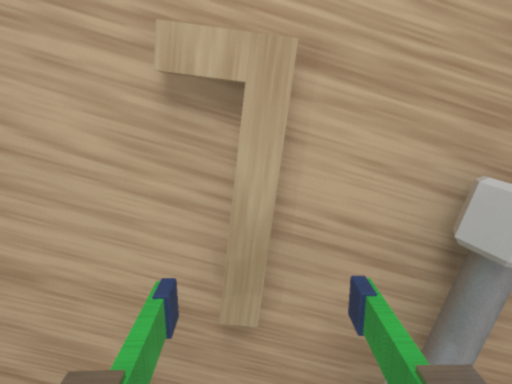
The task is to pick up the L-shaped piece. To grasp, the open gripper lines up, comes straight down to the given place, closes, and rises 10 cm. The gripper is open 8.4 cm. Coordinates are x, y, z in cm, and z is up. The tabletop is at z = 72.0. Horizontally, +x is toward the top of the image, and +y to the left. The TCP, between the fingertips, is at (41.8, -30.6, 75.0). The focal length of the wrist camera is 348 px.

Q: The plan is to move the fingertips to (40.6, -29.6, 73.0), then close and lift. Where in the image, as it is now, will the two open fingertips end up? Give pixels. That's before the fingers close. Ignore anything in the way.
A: (167, 296) and (318, 294)

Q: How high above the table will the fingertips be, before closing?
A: 1.0 cm

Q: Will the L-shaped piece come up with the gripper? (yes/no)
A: yes

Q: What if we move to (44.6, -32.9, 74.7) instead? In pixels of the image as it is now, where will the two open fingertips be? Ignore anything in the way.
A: (223, 241) and (397, 240)

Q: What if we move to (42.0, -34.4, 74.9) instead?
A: (253, 290) and (422, 288)
